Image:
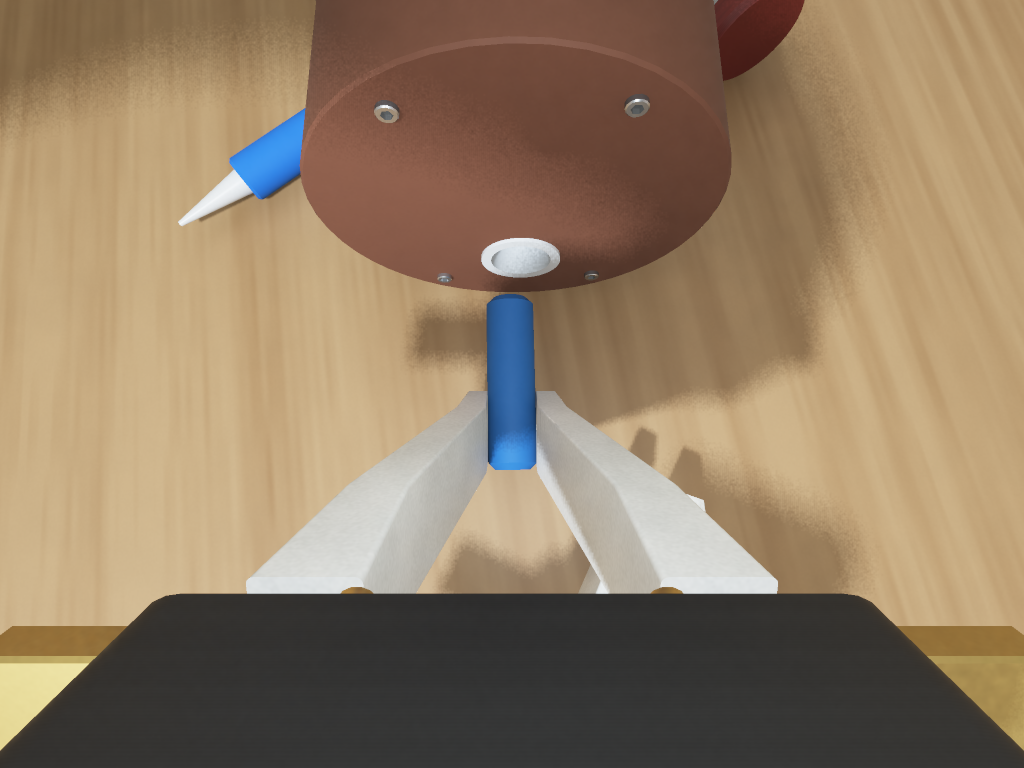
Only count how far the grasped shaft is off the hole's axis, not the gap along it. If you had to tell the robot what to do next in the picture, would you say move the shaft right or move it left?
I'd say move it right.
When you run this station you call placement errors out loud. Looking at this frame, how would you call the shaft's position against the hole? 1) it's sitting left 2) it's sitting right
1
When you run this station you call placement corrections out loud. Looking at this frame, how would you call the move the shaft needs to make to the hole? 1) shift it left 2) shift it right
2
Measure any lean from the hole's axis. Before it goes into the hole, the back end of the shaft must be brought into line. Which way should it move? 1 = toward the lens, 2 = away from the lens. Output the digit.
1
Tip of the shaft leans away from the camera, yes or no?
No
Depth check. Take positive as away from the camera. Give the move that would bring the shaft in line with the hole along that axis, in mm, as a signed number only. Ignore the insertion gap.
-6.6
